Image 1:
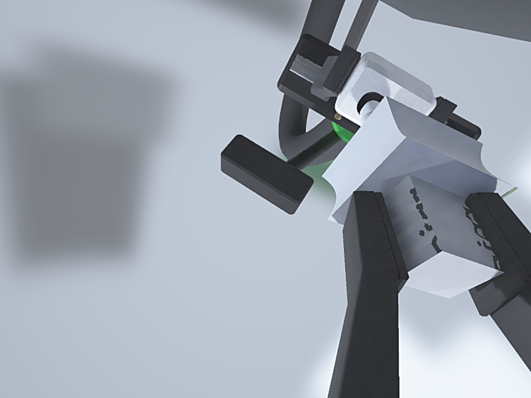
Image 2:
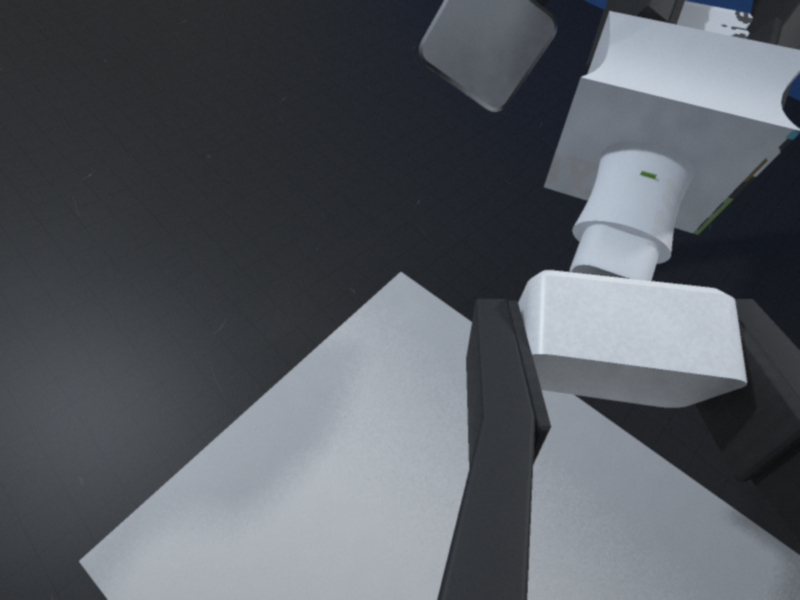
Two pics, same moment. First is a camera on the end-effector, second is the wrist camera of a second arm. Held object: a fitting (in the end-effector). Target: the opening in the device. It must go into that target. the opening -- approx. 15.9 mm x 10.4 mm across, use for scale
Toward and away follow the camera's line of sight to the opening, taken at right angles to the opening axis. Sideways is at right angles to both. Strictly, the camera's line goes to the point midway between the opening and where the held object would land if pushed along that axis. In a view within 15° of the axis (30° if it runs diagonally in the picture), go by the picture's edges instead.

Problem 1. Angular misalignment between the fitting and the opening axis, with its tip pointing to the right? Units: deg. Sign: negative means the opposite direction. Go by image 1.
-13
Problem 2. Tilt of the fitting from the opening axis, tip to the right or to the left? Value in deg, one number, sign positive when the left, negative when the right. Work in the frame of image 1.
13
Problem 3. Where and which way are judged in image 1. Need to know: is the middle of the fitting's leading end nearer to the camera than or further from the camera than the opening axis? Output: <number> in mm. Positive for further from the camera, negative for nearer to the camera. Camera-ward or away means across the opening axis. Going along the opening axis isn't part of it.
0.3
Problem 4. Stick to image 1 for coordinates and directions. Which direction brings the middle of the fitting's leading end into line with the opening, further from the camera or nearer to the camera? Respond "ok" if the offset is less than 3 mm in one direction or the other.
ok
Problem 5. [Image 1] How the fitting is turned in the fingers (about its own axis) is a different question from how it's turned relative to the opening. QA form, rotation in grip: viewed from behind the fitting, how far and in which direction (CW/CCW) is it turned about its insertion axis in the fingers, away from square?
25° CW
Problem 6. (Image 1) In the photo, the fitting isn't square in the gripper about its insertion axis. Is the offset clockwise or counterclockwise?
Clockwise
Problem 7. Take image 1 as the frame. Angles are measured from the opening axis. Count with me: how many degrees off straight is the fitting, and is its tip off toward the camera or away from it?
10 degrees, toward the camera.
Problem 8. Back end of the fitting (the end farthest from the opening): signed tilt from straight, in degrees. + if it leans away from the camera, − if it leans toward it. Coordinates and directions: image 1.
10°
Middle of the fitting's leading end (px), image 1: (377, 113)
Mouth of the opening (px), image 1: (377, 109)
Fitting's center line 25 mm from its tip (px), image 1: (393, 151)
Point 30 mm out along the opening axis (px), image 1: (376, 144)
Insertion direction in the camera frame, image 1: [0.29, -0.60, 0.74]
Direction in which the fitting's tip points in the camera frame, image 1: [0.04, -0.72, 0.69]
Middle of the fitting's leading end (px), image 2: (606, 282)
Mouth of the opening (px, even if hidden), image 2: (605, 296)
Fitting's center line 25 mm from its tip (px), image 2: (639, 182)
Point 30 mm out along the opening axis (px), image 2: (603, 169)
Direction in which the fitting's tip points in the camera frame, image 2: [-0.43, 0.84, -0.32]
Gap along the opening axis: 2.9 mm
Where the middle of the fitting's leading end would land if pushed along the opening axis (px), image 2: (606, 296)
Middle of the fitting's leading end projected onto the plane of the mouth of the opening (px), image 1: (377, 110)
